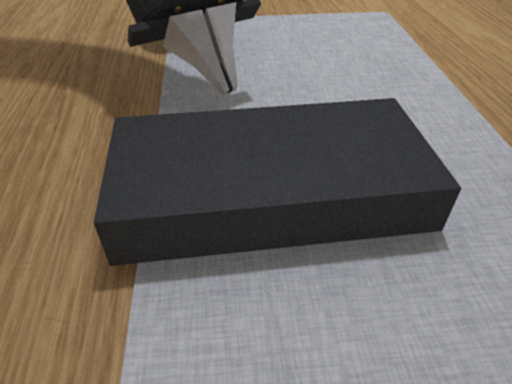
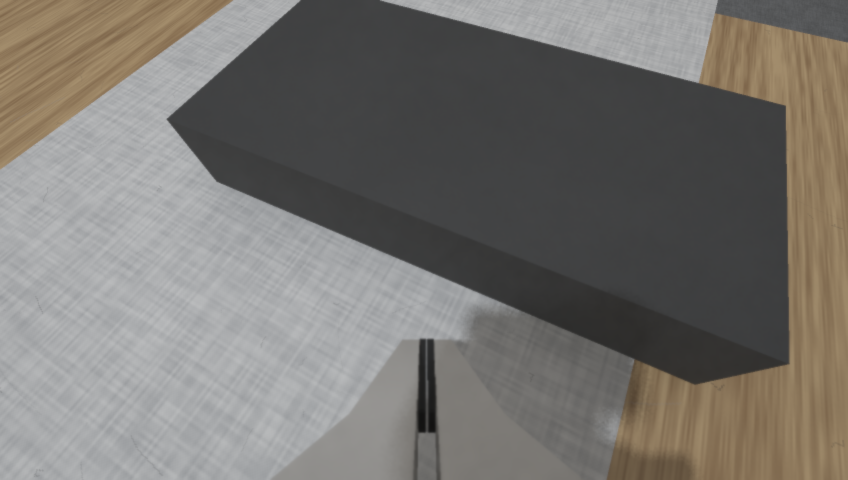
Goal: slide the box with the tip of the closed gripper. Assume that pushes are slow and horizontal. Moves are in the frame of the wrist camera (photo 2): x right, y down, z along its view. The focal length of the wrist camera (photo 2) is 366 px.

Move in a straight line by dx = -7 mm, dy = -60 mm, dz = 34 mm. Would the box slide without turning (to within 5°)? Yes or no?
No

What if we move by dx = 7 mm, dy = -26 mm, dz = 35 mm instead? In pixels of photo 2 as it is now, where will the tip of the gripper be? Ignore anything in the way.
[446, 242]

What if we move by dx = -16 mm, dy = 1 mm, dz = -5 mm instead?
[358, 357]
